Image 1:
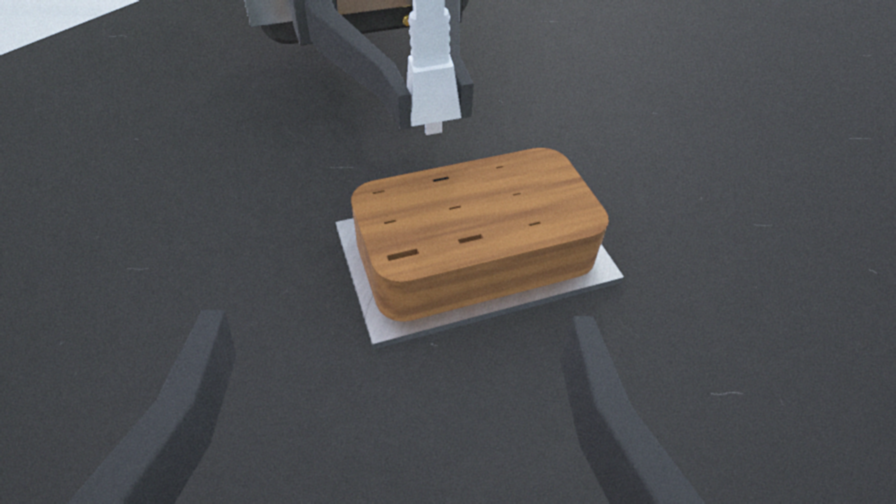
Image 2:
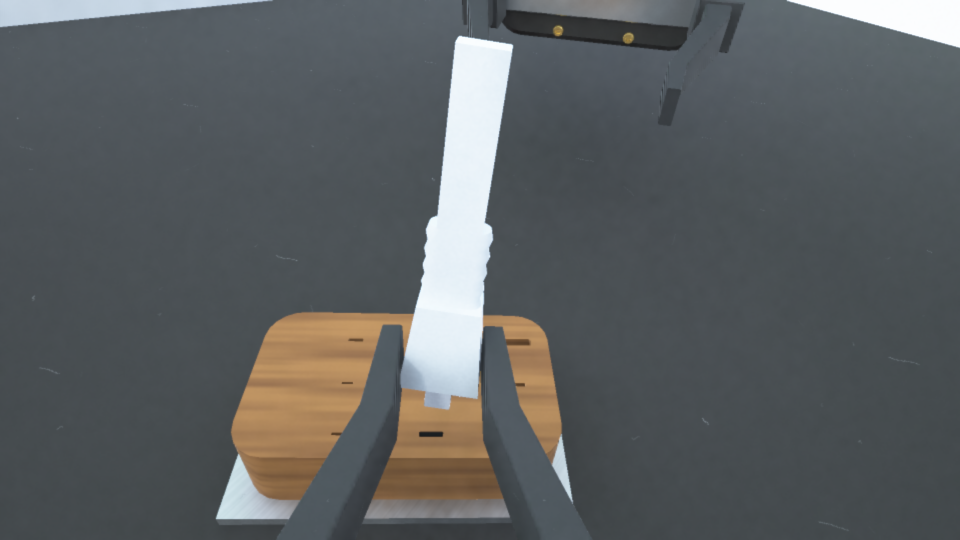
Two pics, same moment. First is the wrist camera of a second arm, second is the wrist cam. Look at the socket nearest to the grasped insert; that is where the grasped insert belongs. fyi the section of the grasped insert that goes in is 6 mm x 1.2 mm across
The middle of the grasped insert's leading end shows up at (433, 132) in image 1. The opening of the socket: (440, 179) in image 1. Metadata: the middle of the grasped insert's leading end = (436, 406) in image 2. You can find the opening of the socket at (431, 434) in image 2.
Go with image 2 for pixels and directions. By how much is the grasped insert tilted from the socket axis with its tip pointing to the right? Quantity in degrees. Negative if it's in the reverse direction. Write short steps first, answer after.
Tip at (436, 406)
50 mm back along its center line: (461, 219)
If it were straight, that would be at (437, 236)
The difference has a component of 24.9 px to the right
At about 5.64 px/mm, that's 24.9 / 5.64 = 4.4 mm
Its top leans asin(4.4 / 50) = 5° that way, so its tip points to the left
Answer: -5
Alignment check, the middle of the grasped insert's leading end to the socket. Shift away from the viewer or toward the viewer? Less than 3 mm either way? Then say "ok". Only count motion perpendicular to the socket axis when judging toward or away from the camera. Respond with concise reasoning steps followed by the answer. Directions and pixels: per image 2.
Image 2: tip at (436, 406), socket at (431, 434)
Image 1: tip at (433, 132), socket at (440, 179)
Let g be the gap along the axis, d the offset away from image 2's camera, and s the offset to the right in image 2
s ≈ 1.4 mm
In image 2 it looks 6.3 mm out along the axis: 0.52 g + 0.85 d - 0.01 s = 6.3
In image 1 it looks 16.8 mm out along the axis: 0.75 g - 0.61 d - 0.25 s = 16.8
Solving: g = 19.3 mm, d = -4.4 mm
Answer: away
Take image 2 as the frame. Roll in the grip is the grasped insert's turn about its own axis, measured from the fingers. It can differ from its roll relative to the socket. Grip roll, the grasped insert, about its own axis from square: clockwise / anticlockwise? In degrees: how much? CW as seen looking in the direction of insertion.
clockwise, 6°
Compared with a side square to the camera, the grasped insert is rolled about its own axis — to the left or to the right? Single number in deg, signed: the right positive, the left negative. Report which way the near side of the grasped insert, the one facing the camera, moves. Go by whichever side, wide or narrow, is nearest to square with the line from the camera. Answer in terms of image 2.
-2
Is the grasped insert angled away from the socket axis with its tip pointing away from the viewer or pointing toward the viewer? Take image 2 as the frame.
toward
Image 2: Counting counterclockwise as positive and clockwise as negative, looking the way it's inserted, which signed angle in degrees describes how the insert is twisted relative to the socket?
-6°
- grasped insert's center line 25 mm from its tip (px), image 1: (431, 77)
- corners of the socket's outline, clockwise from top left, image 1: (432, 179), (448, 176), (449, 178), (433, 182)
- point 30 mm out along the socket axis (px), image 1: (442, 113)
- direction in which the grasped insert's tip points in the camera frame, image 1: [0.02, 0.56, 0.83]
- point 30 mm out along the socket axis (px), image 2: (430, 362)
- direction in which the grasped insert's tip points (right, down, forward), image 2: [-0.14, 0.82, 0.55]
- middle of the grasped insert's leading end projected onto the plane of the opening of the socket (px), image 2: (436, 449)
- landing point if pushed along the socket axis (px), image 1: (433, 172)
